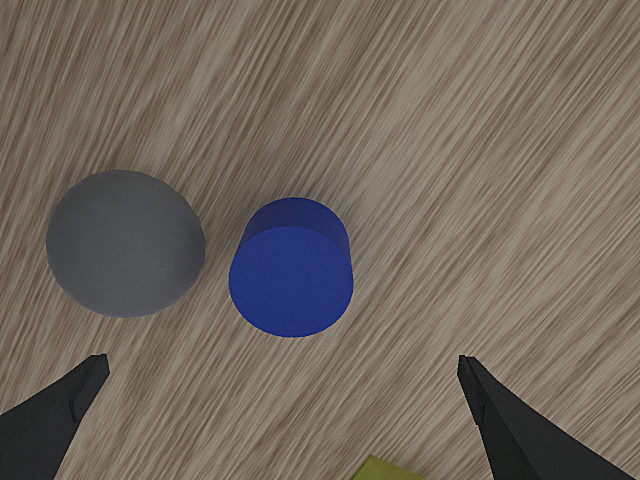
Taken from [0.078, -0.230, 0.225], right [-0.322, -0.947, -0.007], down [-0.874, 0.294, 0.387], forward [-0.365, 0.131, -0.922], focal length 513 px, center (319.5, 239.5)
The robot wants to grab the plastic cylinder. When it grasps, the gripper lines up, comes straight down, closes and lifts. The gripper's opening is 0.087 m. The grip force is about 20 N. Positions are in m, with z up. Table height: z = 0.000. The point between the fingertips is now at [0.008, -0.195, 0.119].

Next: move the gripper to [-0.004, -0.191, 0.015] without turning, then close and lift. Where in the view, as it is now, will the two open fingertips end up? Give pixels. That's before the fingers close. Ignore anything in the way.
[202, 244] and [398, 244]

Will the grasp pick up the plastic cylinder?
Yes
